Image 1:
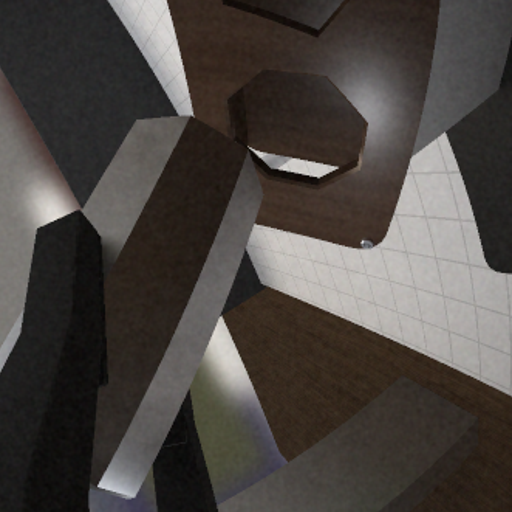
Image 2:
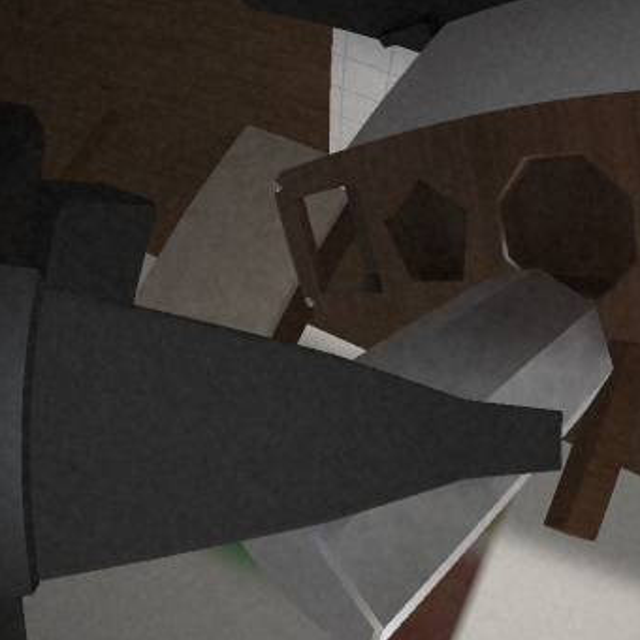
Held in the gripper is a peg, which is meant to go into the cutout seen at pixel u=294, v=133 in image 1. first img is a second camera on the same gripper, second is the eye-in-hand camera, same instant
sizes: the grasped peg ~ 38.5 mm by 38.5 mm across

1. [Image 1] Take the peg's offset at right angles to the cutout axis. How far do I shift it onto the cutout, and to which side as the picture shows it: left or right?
23.3 mm to the right
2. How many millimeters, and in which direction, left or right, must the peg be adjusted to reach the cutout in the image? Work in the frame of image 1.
23.3 mm, right
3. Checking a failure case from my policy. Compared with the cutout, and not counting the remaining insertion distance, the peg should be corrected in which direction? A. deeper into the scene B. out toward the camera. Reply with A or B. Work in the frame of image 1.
B
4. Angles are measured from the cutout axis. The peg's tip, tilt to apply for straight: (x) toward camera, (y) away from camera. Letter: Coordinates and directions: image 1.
y
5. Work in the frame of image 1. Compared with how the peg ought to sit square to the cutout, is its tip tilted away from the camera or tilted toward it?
Toward it
